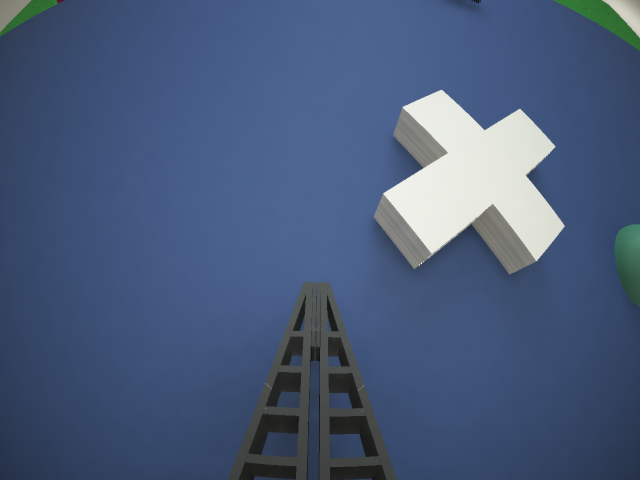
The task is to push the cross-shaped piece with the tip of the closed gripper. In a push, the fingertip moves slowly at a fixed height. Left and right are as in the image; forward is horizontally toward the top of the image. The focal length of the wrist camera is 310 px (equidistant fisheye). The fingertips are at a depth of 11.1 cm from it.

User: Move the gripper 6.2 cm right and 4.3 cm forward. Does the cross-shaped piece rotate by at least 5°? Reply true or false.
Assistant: false

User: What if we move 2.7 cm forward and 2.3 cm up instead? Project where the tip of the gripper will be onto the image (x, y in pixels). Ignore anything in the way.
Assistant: [317, 190]

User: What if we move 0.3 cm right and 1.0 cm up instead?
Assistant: [325, 284]
